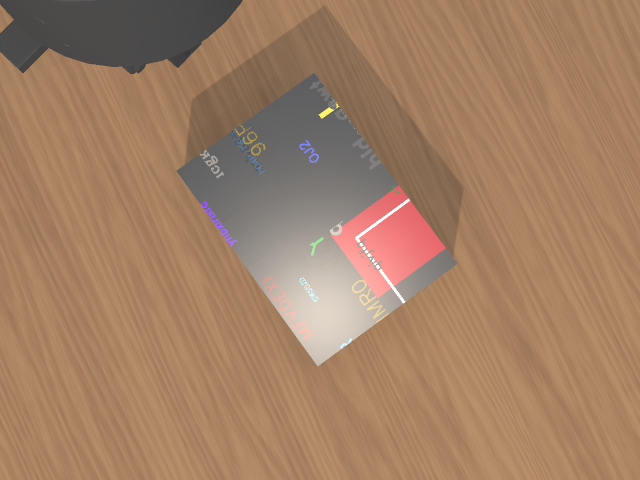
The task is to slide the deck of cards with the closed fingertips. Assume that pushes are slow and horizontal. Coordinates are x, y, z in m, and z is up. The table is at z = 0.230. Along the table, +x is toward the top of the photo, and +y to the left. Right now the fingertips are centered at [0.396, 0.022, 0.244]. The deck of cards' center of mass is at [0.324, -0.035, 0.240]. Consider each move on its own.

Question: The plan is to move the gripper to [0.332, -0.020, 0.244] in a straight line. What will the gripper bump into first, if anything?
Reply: The deck of cards

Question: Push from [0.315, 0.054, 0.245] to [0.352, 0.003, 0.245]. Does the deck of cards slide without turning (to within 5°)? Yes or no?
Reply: No

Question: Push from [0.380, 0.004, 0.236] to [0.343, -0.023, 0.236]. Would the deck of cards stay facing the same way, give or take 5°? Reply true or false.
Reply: true

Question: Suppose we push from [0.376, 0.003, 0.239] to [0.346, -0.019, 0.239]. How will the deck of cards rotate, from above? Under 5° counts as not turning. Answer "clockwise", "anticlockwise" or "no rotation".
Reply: no rotation

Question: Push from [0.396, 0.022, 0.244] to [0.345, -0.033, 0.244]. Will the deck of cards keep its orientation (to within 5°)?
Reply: No

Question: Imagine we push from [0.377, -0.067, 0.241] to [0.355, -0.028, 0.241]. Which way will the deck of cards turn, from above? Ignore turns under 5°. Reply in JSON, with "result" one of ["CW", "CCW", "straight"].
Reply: {"result": "CCW"}

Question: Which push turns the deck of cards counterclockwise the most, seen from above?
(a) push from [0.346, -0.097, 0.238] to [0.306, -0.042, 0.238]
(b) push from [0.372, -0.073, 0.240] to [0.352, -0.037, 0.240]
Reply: (b)

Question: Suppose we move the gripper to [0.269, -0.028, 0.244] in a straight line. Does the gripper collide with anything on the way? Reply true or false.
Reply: true

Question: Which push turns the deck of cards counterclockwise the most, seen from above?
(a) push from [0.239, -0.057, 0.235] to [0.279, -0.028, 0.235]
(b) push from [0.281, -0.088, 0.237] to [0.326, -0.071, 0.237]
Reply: (b)

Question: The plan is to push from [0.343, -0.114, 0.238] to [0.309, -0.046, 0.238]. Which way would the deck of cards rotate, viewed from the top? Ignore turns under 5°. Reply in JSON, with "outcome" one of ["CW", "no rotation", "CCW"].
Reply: {"outcome": "CW"}

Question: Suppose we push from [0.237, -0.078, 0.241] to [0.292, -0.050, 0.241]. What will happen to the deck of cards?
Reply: It slides along with almost no turn.

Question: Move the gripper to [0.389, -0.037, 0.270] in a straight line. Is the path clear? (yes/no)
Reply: yes

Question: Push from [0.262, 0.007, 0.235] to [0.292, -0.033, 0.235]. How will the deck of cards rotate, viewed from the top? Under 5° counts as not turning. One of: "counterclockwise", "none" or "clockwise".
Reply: counterclockwise

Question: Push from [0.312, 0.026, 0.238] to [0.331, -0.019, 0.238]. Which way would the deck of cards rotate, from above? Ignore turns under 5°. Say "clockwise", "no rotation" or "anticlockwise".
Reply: clockwise
